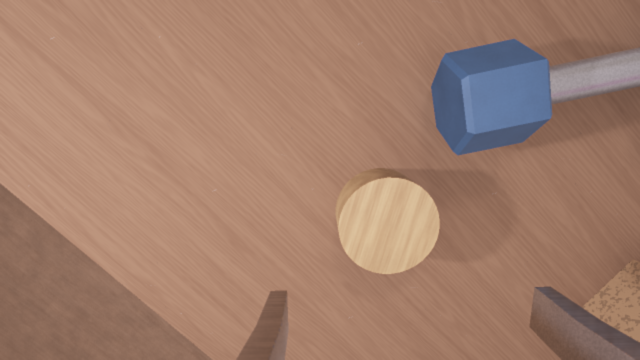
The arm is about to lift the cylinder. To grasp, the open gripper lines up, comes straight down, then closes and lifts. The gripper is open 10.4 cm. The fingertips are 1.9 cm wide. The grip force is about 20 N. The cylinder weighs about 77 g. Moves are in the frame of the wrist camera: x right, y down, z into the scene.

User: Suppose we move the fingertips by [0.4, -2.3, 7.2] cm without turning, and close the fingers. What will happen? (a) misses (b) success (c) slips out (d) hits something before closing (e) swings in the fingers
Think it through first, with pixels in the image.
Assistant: Open fingertips: [305, 230] and [466, 228]
Their height above the table: 4.3 cm
Way in: clear.
Between the pads: nothing. They close 0.7 cm short of it.
Answer: a
